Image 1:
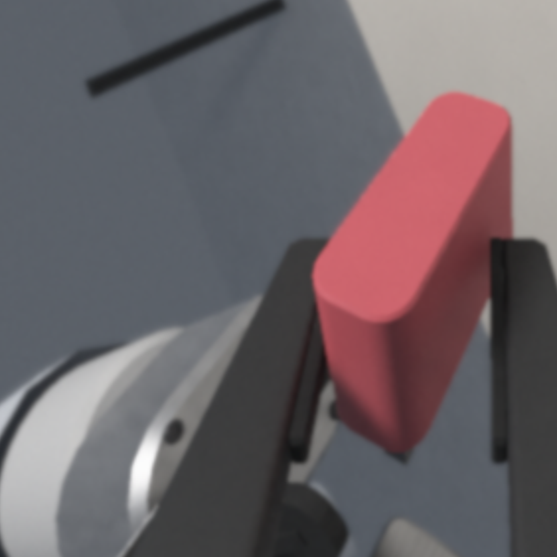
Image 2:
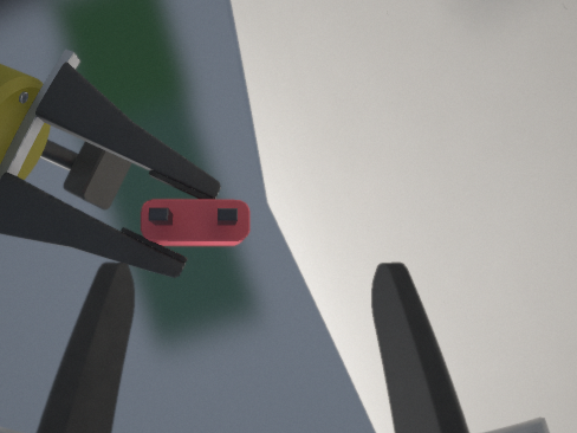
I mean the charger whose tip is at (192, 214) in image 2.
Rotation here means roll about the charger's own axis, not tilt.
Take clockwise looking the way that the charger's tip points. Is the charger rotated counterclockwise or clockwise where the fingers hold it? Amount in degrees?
clockwise, 25 degrees
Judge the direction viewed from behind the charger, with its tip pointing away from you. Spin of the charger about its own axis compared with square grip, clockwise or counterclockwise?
clockwise
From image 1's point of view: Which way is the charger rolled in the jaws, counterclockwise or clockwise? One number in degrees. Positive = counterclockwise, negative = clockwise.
-25
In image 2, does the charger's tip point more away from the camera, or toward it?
toward
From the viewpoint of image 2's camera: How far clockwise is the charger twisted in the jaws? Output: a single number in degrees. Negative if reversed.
-25
